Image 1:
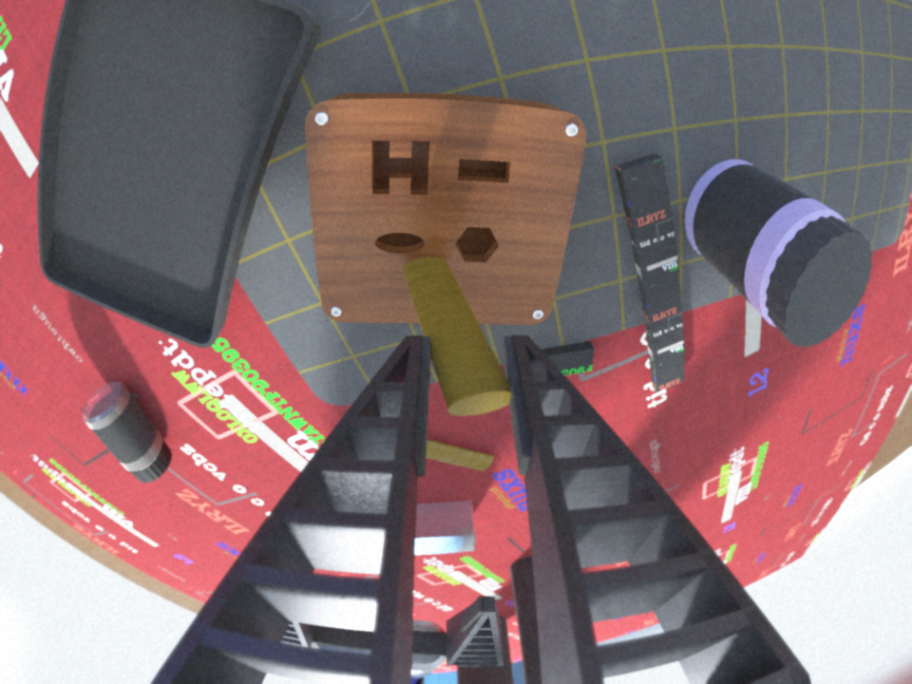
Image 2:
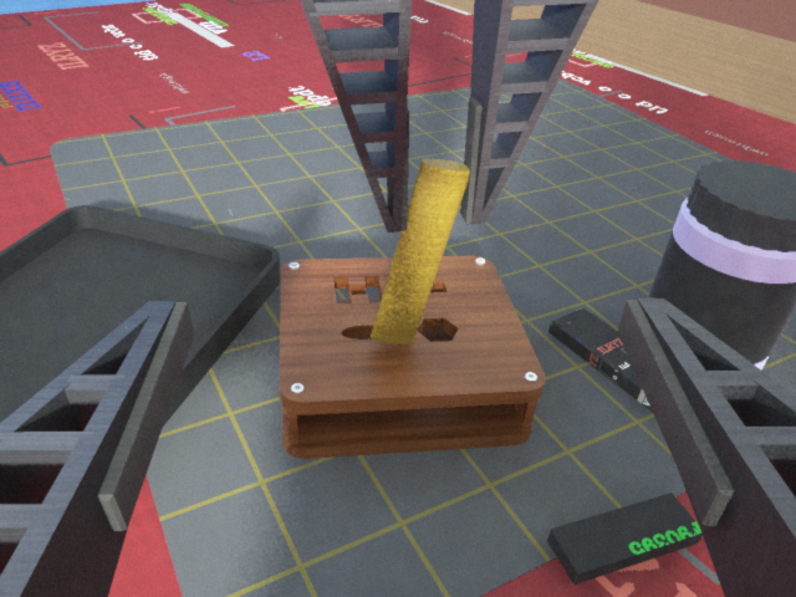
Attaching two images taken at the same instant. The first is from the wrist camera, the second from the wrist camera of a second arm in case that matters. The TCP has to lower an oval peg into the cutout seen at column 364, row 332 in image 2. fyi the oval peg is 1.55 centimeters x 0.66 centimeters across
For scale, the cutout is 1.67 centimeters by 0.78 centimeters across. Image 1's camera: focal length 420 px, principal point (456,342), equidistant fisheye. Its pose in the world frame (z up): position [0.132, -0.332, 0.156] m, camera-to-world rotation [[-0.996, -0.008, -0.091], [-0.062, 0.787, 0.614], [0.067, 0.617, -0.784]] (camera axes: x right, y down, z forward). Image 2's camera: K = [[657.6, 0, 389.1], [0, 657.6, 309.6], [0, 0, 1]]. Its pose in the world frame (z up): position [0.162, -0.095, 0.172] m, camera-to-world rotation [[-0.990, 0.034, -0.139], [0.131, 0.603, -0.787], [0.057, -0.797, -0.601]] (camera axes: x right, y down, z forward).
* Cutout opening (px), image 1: (399,243)
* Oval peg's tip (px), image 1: (425,266)
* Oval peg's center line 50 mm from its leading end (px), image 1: (464,360)
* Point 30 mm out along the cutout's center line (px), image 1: (394,288)
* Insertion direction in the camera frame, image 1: [-0.07, -0.62, 0.78]
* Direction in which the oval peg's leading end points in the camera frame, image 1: [-0.25, -0.61, 0.76]
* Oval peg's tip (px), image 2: (392,338)
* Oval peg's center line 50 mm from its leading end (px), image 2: (432,210)
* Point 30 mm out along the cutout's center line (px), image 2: (368,260)
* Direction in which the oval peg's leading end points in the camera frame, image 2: [-0.24, 0.79, 0.56]
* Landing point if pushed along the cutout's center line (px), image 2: (392,344)
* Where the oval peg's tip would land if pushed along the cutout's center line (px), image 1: (424,262)

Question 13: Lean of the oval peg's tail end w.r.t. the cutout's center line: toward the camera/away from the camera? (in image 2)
Away

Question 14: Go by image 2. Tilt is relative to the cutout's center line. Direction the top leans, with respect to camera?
Away from the camera.

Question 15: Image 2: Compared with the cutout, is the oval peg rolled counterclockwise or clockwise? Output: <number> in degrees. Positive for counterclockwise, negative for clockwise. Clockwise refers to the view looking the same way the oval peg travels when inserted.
+3.6

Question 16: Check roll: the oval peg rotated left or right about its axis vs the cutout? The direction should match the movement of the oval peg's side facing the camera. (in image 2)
Right

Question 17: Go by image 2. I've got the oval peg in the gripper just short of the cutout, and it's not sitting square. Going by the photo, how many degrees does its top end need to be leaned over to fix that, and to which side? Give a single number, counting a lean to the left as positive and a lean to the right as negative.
10.5°

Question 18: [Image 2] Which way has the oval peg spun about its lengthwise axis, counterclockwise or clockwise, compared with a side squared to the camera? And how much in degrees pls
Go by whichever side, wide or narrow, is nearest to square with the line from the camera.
Counterclockwise, 22.2°

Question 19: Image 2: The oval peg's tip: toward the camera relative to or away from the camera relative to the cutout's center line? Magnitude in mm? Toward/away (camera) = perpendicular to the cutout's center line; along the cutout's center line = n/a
Toward, 6 mm

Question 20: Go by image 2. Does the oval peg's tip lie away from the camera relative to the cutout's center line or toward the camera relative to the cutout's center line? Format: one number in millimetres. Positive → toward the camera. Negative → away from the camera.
+6
